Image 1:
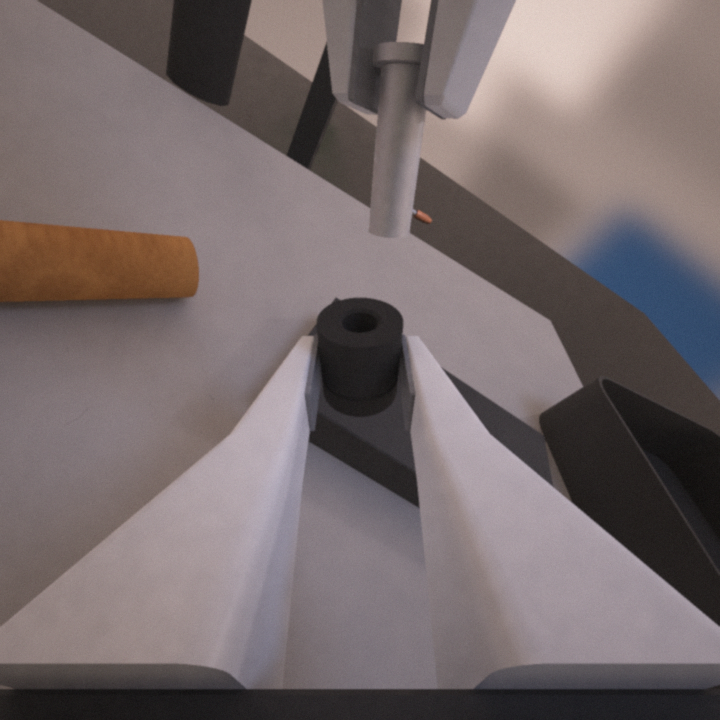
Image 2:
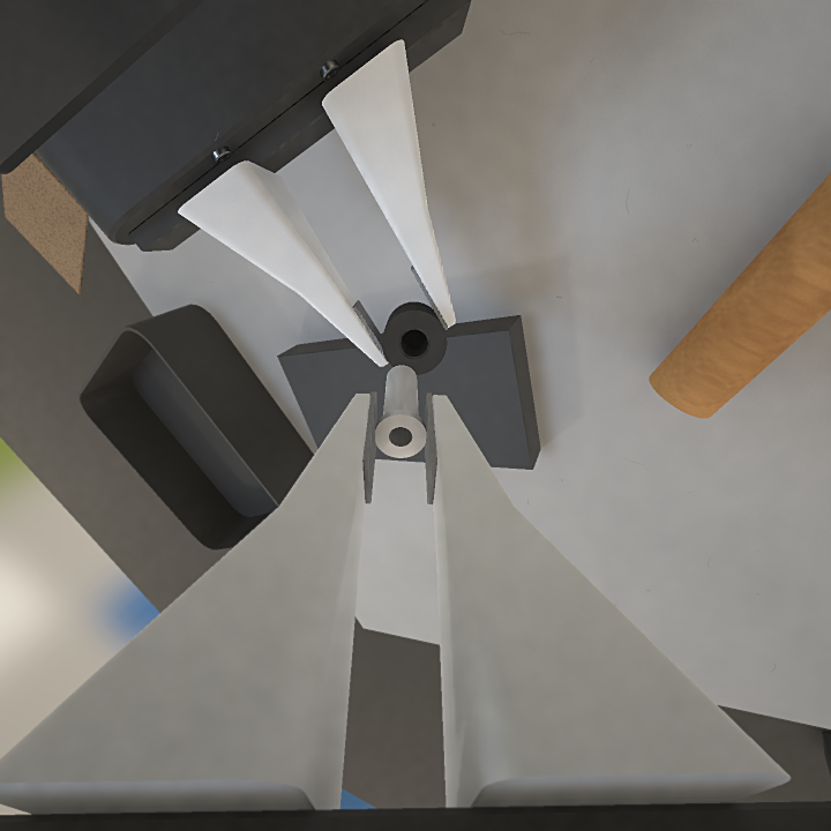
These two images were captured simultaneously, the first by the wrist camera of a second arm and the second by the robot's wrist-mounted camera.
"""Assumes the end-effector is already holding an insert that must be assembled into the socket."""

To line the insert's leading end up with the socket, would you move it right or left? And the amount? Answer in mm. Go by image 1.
left, 6 mm
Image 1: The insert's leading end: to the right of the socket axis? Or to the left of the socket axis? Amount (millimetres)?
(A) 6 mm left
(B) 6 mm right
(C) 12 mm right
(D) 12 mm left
B
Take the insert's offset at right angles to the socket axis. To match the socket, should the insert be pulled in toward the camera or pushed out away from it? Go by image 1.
Pulled in
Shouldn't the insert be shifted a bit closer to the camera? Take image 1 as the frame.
Yes
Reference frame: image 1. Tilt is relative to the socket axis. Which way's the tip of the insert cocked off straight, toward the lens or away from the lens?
Toward
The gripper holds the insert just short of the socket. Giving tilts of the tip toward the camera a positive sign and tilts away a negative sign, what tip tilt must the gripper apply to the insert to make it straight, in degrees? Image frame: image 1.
-8.0°
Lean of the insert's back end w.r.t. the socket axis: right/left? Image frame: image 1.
right
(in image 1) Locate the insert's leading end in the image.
[388, 232]
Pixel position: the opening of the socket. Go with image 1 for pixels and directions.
[359, 320]
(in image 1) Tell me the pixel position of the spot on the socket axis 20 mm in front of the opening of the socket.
[359, 236]
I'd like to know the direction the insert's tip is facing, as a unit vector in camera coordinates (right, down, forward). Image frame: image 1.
[-0.07, 0.83, 0.55]
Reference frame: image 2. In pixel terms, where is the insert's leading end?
[401, 379]
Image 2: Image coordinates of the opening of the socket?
[414, 343]
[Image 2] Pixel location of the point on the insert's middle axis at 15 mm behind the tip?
[401, 406]
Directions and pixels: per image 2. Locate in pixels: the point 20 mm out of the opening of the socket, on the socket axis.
[414, 359]
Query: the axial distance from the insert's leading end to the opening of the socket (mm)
20 mm
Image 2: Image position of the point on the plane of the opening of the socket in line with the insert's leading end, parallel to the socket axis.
[403, 360]
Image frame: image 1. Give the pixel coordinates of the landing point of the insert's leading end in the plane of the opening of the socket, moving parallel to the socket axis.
[384, 313]
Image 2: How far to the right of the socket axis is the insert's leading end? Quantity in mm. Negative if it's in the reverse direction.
-4
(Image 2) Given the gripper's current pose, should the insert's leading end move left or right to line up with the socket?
right
